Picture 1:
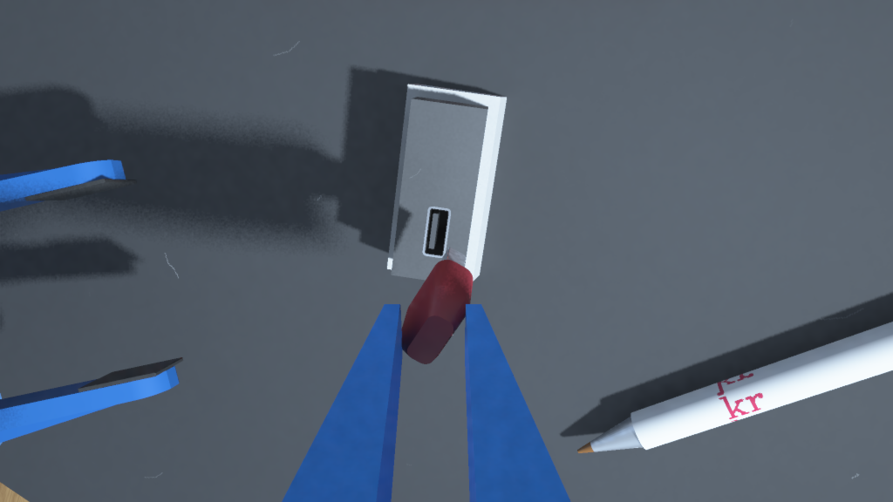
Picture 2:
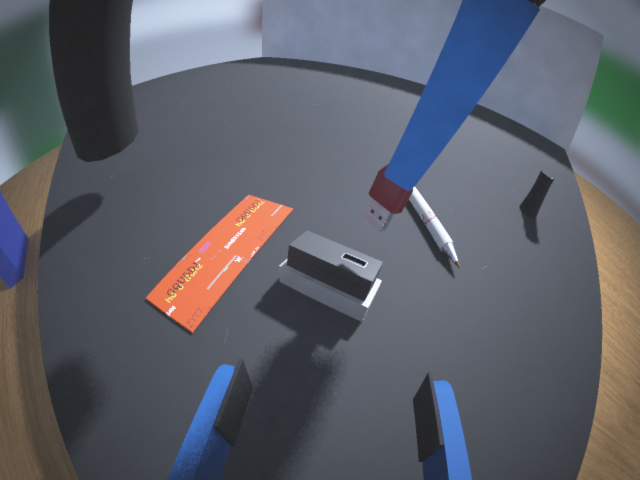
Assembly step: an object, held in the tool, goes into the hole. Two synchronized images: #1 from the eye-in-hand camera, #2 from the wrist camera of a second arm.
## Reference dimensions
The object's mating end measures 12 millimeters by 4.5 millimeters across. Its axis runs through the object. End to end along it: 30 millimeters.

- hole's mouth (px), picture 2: (354, 259)
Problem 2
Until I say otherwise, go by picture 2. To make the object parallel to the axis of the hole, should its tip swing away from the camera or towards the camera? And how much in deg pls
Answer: towards, 2°
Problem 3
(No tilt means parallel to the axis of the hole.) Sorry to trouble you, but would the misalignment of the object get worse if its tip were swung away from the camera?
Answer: Yes
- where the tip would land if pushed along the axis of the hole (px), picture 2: (363, 258)
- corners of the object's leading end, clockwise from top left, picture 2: (363, 216), (368, 215), (385, 230), (380, 231)
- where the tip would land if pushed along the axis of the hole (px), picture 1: (450, 247)
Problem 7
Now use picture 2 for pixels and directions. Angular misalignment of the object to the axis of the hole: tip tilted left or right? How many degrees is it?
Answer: left, 9°
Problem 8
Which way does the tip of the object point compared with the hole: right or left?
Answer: Left
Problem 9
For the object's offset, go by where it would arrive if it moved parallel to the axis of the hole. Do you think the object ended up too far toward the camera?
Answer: No
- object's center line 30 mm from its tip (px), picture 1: (430, 339)
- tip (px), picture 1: (445, 270)
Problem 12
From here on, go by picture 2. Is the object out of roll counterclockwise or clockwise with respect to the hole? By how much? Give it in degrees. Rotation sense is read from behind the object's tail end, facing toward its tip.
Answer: clockwise, 23°
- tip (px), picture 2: (374, 223)
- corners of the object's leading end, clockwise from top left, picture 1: (449, 246), (466, 255), (440, 294), (424, 285)
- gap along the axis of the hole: 21.3 mm
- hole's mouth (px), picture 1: (436, 232)
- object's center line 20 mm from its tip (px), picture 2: (391, 188)
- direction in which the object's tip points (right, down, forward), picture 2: [-0.30, 0.76, 0.58]
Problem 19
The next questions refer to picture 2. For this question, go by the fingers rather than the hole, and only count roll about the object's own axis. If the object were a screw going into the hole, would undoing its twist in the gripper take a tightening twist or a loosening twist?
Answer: It would take a loosening twist of 30 degrees.
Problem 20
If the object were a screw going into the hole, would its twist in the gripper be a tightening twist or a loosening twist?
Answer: It would be a tightening twist of 30 degrees.
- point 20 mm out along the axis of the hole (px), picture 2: (364, 226)
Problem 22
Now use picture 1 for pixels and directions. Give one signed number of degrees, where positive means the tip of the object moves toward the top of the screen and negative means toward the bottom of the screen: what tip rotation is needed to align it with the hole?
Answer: -9
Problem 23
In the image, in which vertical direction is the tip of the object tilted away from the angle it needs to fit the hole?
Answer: Up
